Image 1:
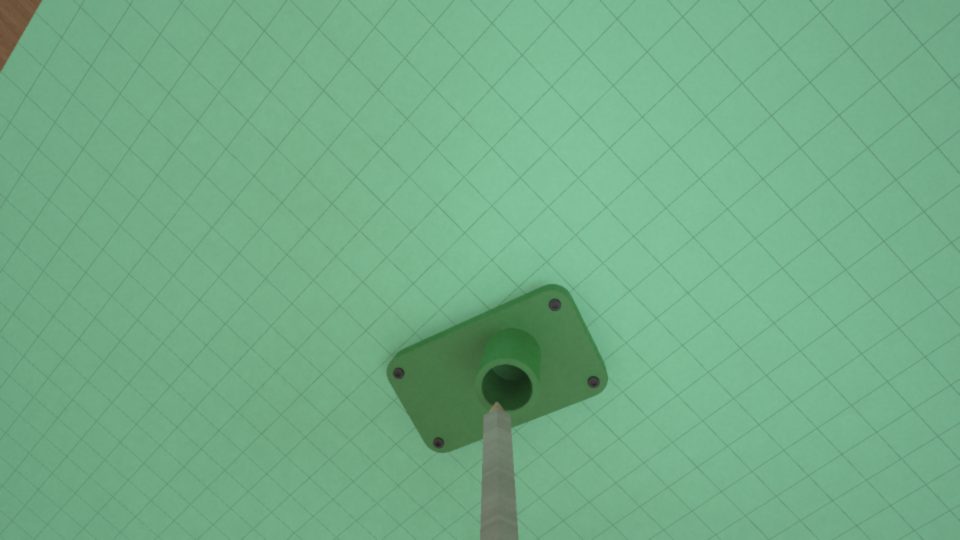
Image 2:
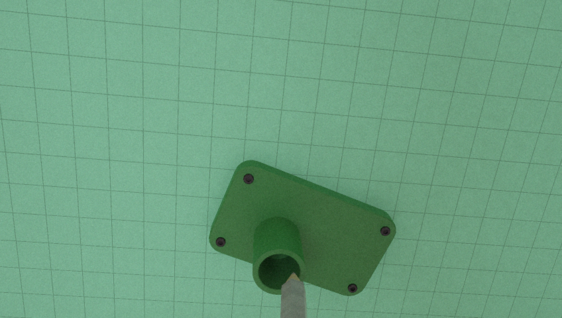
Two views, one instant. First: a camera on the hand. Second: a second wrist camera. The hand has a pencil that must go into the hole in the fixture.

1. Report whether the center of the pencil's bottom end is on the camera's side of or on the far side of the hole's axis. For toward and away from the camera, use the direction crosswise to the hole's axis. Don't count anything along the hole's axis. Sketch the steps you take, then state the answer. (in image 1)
Image 1: leading end at (496, 403), hole at (506, 388)
Image 2: leading end at (293, 273), hole at (279, 272)
Let g be the gap along the axis, d the offset away from image 1's camera, and s the offset to the right in image 1
s ≈ -2.0 mm
In image 1 it looks 4.9 mm out along the axis: 0.47 g + 0.88 d + 0.01 s = 4.9
In image 2 it looks 0.8 mm out along the axis: 0.57 g - 0.37 d - 0.74 s = 0.8
Solving: g = 1.8 mm, d = 4.6 mm
Answer: far side
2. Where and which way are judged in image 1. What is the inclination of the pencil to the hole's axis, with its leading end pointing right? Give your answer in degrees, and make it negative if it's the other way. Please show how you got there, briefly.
Leading end at (496, 403)
50 mm back along its center line: (499, 526)
If it were straight, that would be at (472, 524)
The difference has a component of 27.0 px right
At about 4.91 px/mm, that's 27.0 / 4.91 = 5.5 mm
Its back end leans asin(5.5 / 50) = 6° that way, so its leading end points left
Answer: -6
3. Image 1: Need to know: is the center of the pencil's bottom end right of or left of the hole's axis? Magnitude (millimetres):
2.0 mm left
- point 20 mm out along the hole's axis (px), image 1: (500, 424)
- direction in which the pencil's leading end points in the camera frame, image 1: [0.02, -0.25, 0.97]
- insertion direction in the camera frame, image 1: [0.13, -0.25, 0.96]
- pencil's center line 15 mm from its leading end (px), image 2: (293, 297)
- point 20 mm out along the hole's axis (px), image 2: (281, 309)
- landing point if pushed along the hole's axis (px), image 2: (293, 270)
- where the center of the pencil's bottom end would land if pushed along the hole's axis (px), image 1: (497, 400)
